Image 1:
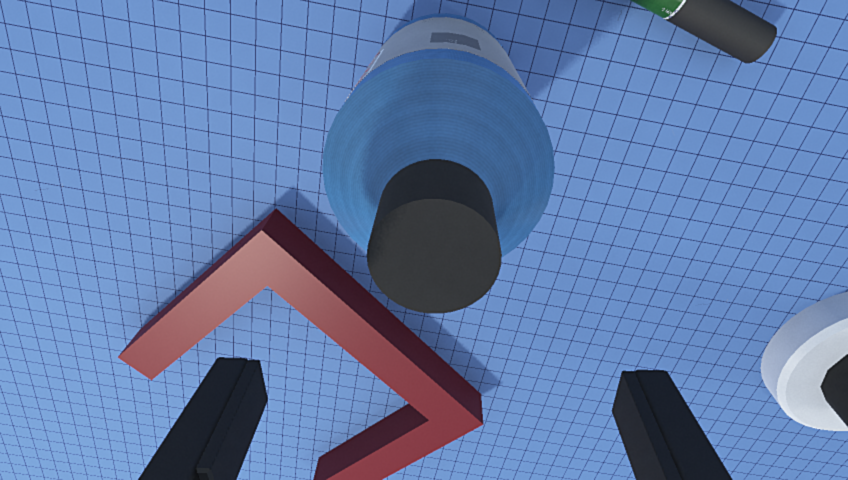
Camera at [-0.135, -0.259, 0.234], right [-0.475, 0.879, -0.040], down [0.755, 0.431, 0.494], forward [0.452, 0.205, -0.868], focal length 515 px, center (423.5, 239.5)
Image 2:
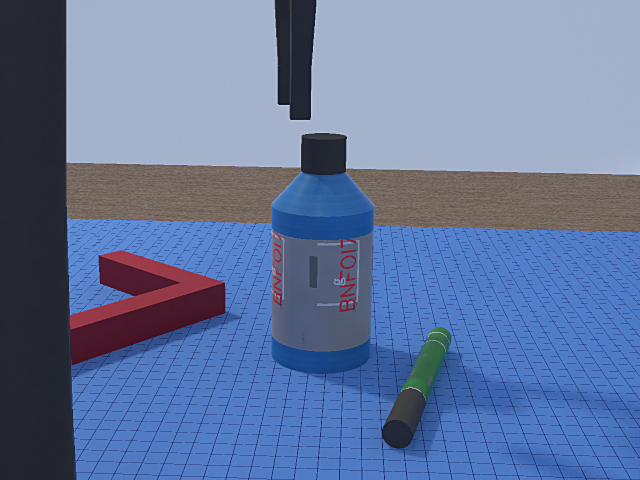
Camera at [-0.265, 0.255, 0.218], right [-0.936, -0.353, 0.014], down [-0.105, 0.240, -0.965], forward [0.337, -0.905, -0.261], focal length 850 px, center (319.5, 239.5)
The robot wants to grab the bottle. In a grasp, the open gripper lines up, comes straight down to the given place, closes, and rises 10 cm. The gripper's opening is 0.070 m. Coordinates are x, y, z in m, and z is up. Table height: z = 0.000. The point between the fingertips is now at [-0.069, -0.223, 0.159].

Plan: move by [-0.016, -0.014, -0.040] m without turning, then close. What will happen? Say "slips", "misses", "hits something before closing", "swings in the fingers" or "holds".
holds

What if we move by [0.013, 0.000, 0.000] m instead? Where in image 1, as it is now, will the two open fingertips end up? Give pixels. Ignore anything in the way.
[244, 418] and [574, 429]

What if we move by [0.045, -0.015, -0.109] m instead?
[274, 244] and [441, 247]

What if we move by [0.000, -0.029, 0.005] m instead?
[108, 340] and [494, 351]
